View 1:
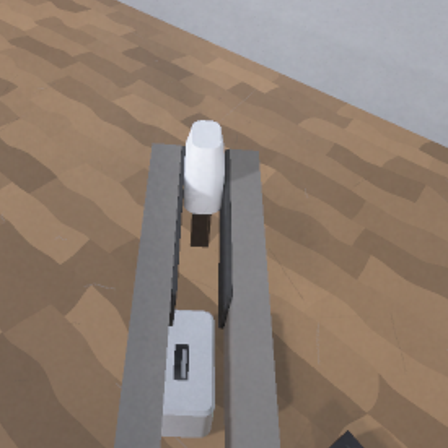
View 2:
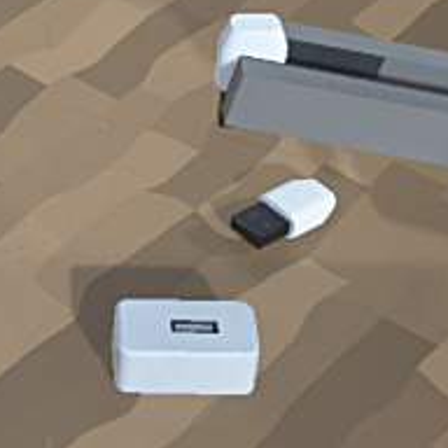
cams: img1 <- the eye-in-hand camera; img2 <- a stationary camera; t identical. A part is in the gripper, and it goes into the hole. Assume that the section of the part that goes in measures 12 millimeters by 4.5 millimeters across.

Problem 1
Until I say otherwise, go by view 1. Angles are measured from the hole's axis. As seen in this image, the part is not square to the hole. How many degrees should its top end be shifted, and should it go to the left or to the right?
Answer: 2.0 degrees, to the right

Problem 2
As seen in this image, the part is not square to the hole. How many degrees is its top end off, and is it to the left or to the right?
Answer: 2.0 degrees, to the left

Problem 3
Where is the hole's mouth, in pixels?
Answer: (181, 361)

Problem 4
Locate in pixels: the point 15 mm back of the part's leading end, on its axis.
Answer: (202, 183)

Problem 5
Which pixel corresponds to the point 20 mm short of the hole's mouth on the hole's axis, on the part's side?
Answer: (185, 324)

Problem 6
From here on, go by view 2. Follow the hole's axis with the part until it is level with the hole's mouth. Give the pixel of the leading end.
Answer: (214, 326)

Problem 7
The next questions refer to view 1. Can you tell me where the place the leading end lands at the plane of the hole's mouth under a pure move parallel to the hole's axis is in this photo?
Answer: (181, 377)

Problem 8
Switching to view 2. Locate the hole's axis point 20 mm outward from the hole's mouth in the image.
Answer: (202, 268)

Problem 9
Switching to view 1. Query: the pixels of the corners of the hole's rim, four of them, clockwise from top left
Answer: (175, 343), (189, 344), (188, 380), (173, 380)

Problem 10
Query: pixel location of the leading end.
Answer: (199, 229)

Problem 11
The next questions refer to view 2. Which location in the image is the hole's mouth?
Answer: (194, 326)

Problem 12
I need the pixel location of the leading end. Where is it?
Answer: (242, 122)

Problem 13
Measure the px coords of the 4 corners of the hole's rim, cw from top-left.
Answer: (170, 319), (217, 320), (219, 333), (171, 332)

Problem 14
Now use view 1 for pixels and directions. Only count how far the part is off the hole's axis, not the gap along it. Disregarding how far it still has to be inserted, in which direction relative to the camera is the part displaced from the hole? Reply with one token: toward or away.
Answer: toward

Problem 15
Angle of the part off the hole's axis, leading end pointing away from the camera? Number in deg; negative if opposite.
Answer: -0.9

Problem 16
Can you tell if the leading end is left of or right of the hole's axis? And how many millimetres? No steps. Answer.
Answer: 0.6 mm right

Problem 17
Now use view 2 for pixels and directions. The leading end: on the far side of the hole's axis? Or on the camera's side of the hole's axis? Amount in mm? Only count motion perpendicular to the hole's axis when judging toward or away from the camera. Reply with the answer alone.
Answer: 1.1 mm to the far side

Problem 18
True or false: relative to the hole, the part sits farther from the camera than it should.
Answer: True
